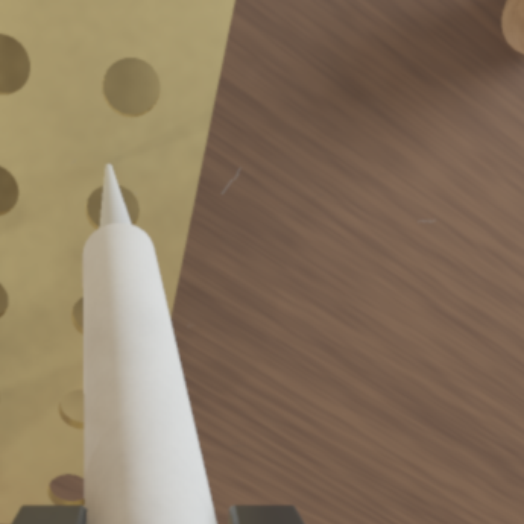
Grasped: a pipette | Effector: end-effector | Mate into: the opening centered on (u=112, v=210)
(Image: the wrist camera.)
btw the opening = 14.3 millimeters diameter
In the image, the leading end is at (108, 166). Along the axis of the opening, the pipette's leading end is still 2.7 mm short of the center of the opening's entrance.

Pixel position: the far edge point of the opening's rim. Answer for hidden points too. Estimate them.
(106, 234)
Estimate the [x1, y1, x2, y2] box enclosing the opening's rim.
[85, 184, 139, 235]
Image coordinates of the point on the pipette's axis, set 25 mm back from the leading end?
(112, 203)
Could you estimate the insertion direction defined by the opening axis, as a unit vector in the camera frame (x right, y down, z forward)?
[0.00, -0.39, 0.92]
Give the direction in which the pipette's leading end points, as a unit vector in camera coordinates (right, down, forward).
[-0.10, -0.46, 0.88]
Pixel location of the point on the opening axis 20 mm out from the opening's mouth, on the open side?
(107, 236)
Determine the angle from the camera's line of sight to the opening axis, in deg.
18
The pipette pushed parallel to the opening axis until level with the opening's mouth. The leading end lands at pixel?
(109, 164)
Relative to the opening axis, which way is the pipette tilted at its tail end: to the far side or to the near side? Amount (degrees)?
3° to the far side
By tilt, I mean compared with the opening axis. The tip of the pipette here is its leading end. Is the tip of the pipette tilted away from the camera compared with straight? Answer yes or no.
no
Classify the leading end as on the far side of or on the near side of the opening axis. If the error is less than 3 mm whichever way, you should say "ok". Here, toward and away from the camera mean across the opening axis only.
Near side
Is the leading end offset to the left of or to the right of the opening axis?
Left
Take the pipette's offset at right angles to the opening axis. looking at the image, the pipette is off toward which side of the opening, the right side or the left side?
the left side
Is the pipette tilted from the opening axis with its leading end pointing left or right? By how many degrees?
7° left
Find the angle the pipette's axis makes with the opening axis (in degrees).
8
